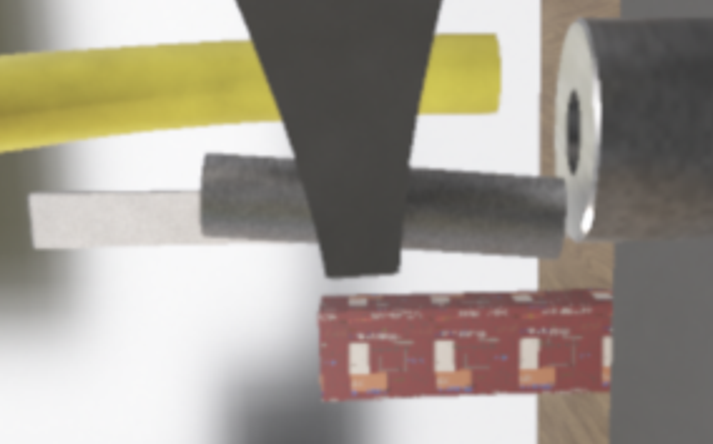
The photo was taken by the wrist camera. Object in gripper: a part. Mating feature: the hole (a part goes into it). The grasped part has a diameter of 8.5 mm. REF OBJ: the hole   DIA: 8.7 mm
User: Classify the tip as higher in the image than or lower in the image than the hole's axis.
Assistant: lower
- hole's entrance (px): [573, 132]
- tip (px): [559, 218]
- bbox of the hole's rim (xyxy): [565, 88, 581, 175]
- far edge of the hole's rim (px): [565, 134]
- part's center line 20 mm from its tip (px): [365, 205]
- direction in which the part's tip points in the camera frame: [0.99, 0.05, 0.11]
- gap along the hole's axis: 1.5 mm
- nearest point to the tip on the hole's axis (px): [558, 132]
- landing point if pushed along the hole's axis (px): [573, 218]
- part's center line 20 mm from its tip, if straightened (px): [365, 222]
